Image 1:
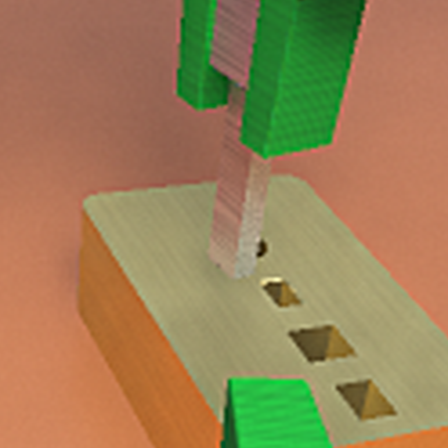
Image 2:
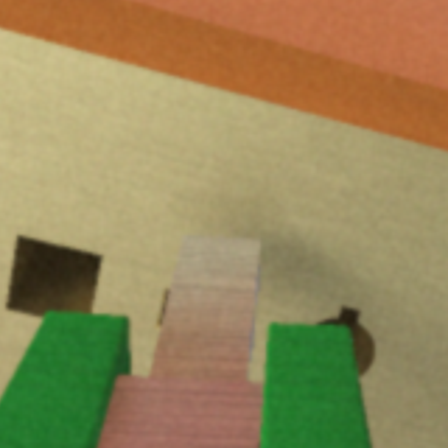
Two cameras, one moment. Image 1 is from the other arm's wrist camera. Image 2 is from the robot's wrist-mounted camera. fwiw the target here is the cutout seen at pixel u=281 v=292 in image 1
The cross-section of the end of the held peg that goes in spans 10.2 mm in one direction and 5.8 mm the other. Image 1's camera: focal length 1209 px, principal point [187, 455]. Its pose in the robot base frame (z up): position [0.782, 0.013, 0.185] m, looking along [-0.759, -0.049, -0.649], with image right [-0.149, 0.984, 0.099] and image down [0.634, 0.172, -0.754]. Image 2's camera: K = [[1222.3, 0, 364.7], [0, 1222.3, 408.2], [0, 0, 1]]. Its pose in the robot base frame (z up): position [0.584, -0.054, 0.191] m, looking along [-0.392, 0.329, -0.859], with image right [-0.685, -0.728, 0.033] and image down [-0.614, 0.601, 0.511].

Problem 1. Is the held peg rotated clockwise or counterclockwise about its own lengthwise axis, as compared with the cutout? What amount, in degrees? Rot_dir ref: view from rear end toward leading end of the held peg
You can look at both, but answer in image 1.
counterclockwise, 11.9°
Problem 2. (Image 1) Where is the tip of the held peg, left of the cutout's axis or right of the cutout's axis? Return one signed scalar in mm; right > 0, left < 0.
-12.6
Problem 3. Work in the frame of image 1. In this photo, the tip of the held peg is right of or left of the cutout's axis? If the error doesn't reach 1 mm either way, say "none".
left
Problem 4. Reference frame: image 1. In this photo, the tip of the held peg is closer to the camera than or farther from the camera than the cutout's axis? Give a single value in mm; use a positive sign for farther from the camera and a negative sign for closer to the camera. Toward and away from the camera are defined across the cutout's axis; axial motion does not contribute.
-6.1
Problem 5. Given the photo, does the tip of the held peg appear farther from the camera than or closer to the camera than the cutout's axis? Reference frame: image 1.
closer
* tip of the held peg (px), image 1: [230, 267]
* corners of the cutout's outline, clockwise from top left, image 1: [260, 282], [284, 278], [303, 302], [279, 306]
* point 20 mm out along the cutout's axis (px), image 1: [295, 217]
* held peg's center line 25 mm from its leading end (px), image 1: [244, 166]
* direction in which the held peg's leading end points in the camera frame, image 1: [-0.10, 0.75, 0.65]
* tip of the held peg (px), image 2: [221, 256]
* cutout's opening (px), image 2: [198, 317]
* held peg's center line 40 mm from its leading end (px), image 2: [196, 410]
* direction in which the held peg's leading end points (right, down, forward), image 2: [-0.03, -0.51, 0.86]
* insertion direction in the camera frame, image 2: [-0.03, -0.51, 0.86]
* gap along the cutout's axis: 8.4 mm
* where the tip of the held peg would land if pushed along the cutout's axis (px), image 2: [226, 231]
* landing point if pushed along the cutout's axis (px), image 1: [226, 298]
